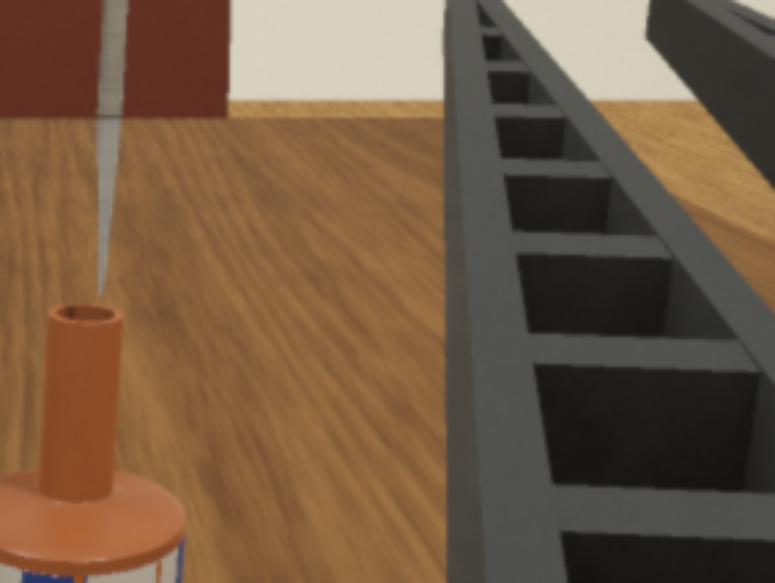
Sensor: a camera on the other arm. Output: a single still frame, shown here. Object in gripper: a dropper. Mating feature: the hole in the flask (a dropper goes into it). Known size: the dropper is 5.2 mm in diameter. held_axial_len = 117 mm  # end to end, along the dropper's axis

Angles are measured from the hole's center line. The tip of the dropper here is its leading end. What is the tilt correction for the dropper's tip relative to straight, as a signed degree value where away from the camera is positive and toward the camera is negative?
+5°

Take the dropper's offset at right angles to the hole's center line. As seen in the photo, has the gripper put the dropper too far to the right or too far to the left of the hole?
It has put it too far to the right.
